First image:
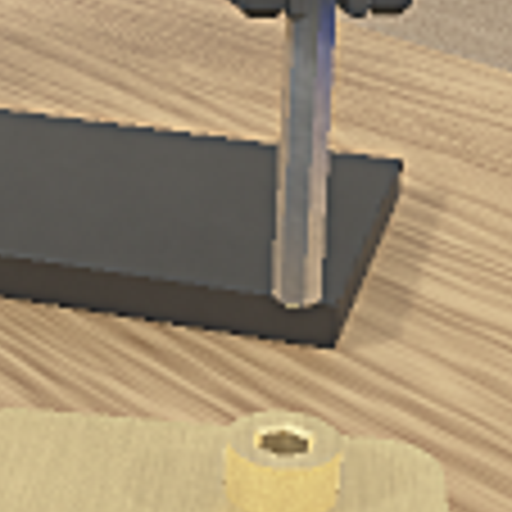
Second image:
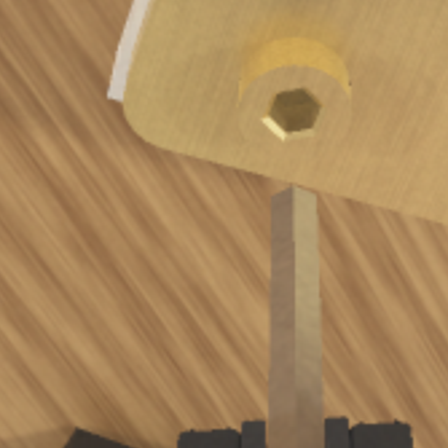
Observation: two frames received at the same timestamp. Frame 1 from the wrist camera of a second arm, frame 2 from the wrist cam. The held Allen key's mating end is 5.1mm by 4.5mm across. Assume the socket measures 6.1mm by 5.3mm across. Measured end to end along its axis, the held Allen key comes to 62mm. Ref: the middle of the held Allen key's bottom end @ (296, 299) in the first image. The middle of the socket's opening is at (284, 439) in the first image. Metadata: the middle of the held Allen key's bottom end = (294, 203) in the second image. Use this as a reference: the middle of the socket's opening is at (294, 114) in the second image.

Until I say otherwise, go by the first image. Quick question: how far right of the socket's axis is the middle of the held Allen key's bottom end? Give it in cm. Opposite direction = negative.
0.03
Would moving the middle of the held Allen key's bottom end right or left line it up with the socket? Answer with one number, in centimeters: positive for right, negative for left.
-0.03
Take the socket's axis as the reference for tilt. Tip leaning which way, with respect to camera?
Toward the camera.
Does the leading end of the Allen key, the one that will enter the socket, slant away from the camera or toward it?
toward
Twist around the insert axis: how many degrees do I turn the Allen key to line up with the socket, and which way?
20°, clockwise
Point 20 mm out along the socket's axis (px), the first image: (295, 271)
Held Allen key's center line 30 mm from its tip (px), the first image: (310, 20)
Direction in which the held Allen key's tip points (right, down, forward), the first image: [-0.02, 0.96, 0.26]
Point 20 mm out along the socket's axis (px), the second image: (296, 224)
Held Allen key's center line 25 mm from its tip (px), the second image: (295, 400)
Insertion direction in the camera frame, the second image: [-0.07, -0.43, 0.90]
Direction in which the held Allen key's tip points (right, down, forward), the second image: [-0.07, -0.49, 0.87]
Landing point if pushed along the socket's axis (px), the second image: (292, 113)
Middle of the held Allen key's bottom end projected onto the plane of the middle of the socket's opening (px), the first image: (286, 439)
